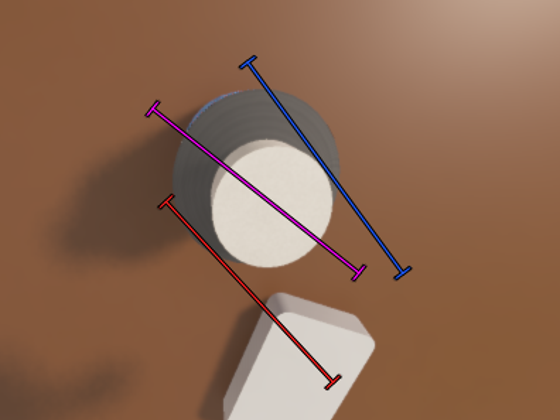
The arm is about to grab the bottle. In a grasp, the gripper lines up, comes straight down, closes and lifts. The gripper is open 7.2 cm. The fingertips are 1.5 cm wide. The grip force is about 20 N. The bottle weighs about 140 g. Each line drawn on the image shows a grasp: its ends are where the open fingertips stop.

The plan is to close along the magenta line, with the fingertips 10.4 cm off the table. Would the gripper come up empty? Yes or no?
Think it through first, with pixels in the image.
Open fingertips: (152, 108) and (358, 272)
Way in: clear.
The fingers overlap it by 1.6 cm from their tips.
Width at the pads: 2.7 cm
Once gripped, the pads press on it head-on.
Weight: about 140 g
Center of mass: (245, 169), 0.1 cm horizontally from the middle of where it's gripped
The pads can hold that.
Answer: No
